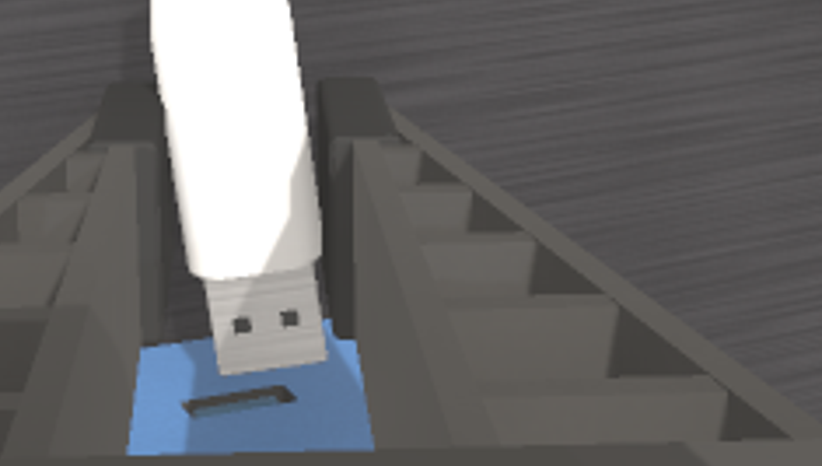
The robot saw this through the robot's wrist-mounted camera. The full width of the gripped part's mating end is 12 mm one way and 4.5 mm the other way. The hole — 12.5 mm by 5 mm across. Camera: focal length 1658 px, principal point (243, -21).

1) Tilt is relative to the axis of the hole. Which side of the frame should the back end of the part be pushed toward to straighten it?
Right
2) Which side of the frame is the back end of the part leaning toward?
Left
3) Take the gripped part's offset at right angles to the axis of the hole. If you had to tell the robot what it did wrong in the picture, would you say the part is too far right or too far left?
I'd say it's too far right.
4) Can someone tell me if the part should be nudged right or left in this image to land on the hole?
It should be nudged left.
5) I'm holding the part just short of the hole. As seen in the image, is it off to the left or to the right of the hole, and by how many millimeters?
To the right, 3.9 mm
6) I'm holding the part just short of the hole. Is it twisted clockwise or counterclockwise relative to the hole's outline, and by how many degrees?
Clockwise, 20 degrees.
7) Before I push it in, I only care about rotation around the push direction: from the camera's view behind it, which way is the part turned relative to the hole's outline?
Clockwise
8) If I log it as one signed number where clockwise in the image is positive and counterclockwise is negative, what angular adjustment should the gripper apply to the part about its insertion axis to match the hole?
-20°
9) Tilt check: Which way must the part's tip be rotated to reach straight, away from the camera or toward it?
The tip must be rotated 2° toward the camera.
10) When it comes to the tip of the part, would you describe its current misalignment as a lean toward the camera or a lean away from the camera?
Away
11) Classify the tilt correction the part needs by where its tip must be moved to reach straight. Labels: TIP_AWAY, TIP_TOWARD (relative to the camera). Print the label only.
TIP_TOWARD
